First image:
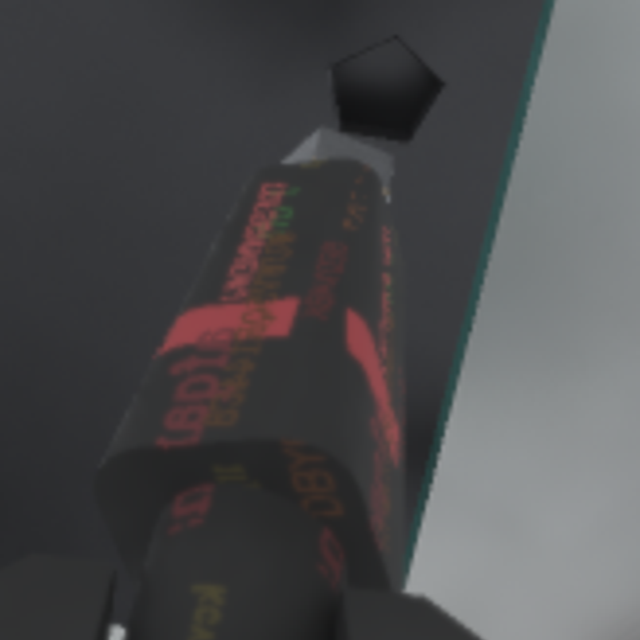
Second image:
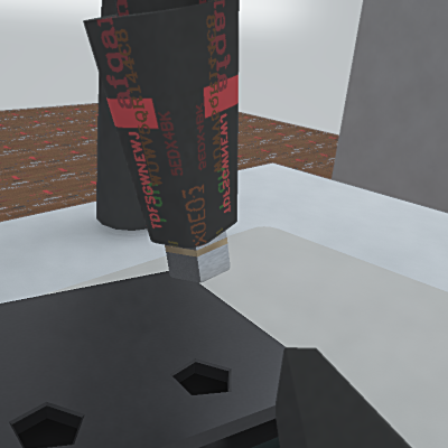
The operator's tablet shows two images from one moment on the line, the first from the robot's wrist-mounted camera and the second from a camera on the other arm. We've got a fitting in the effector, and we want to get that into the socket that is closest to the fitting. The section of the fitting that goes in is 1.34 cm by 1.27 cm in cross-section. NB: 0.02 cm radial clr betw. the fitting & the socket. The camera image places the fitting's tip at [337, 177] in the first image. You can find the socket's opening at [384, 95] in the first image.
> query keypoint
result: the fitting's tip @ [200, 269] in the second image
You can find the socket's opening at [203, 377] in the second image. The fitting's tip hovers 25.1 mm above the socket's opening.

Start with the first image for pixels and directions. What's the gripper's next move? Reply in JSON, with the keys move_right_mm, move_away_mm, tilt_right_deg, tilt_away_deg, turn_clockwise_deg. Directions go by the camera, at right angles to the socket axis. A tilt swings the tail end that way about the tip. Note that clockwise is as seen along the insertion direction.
{"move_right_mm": 5.5, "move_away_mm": 1.4, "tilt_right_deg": 7, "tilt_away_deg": -10, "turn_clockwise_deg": 23}
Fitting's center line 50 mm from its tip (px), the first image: [258, 529]
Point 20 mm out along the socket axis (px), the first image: [387, 167]
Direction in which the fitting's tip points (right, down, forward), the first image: [0.20, -0.60, 0.77]
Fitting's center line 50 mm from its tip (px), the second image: [165, 29]
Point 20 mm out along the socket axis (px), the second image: [211, 300]
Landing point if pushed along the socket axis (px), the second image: [191, 364]
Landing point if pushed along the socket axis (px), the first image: [338, 86]
